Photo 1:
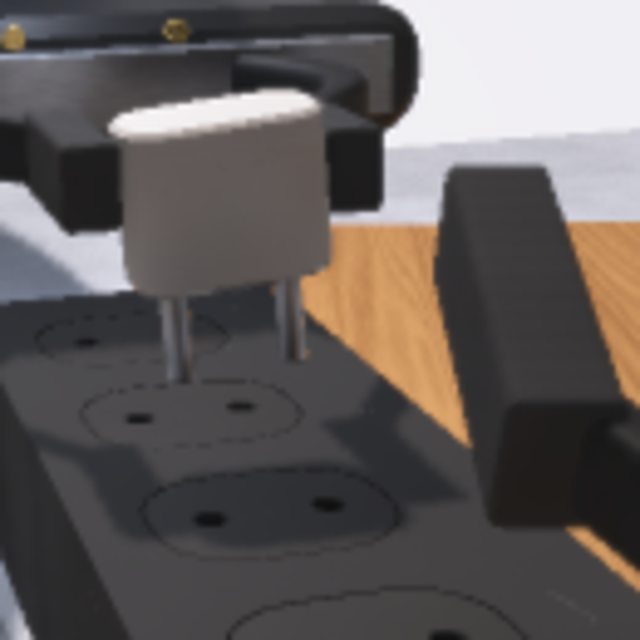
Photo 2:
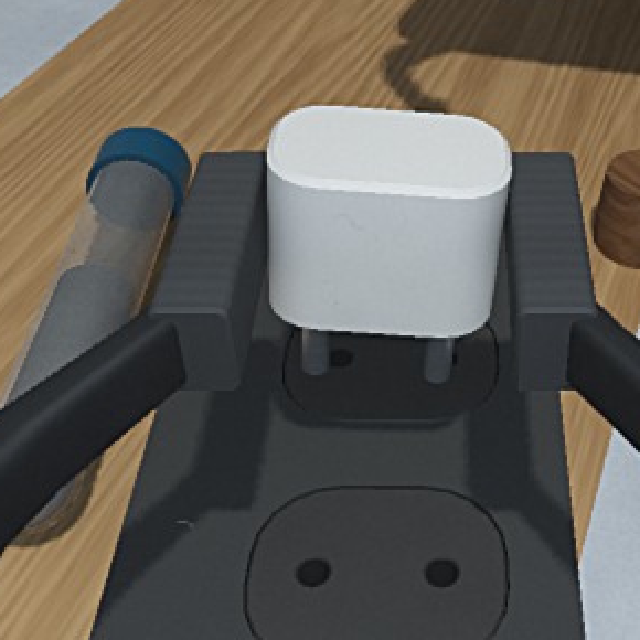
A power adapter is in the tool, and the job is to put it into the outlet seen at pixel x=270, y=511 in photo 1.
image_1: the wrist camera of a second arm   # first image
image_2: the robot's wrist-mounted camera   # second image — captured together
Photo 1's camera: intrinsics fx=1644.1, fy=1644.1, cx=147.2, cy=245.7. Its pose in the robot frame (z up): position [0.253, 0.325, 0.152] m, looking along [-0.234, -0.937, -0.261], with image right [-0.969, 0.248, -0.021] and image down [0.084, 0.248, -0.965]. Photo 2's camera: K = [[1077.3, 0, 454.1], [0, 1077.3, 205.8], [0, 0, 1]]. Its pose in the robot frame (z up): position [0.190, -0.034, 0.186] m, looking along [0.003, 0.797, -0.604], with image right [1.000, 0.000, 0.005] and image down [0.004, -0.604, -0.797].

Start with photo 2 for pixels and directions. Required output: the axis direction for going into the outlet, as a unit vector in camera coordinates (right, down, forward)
[-0.01, 0.80, 0.60]

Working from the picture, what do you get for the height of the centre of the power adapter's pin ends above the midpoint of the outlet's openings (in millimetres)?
16.3 mm

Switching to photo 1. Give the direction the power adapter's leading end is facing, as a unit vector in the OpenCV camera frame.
[0.10, 0.95, 0.29]

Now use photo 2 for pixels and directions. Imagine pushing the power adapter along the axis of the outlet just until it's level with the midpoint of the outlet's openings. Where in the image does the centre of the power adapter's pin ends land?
[379, 440]

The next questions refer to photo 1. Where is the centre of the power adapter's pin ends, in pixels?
[238, 369]

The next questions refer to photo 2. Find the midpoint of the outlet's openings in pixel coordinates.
[391, 356]

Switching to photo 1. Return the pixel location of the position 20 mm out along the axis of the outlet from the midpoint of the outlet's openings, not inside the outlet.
[269, 388]

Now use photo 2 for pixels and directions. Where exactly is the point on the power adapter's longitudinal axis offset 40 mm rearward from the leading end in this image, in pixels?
[389, 161]

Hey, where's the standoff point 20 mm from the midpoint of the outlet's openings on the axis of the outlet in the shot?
[388, 272]

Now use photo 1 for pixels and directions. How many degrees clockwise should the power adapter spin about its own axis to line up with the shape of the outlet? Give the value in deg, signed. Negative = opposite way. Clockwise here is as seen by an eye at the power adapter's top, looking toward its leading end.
0

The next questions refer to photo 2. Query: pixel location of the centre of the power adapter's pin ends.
[376, 371]

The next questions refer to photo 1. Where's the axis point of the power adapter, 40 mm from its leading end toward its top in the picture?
[215, 128]

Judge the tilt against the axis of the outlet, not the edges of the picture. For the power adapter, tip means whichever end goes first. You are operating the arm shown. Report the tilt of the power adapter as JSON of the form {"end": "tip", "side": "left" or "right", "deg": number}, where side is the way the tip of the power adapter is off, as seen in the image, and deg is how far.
{"end": "tip", "side": "right", "deg": 5}

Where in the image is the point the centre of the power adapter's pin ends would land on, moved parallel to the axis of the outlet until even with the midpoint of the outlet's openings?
[238, 463]

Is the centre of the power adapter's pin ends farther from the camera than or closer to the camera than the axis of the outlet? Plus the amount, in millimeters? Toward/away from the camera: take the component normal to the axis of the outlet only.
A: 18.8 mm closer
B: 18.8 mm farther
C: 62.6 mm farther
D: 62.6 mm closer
B

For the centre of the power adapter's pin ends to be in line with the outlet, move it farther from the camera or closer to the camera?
closer

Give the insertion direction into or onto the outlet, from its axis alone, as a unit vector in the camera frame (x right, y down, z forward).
[0.02, 0.97, 0.26]

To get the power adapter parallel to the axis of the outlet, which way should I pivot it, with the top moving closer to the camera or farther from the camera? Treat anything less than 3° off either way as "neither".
neither

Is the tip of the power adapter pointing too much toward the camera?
No

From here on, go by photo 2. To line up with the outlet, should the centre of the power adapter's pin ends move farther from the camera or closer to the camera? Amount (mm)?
farther, 19.3 mm

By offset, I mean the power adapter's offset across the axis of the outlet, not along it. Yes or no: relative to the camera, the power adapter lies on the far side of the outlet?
No
